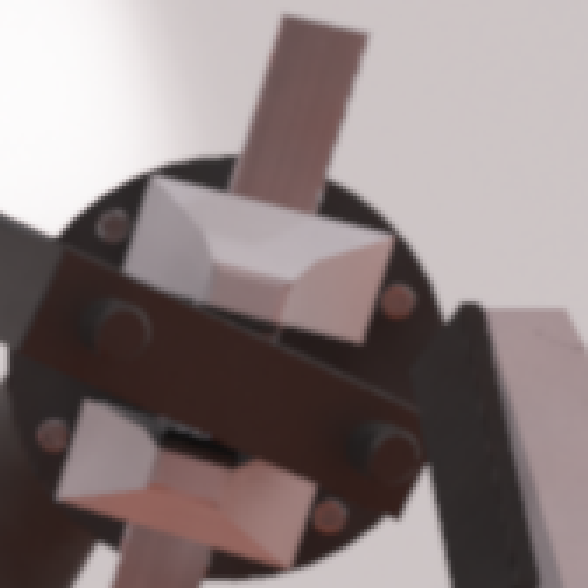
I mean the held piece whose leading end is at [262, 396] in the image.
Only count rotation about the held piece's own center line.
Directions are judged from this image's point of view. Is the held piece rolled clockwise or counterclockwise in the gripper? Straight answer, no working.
Clockwise
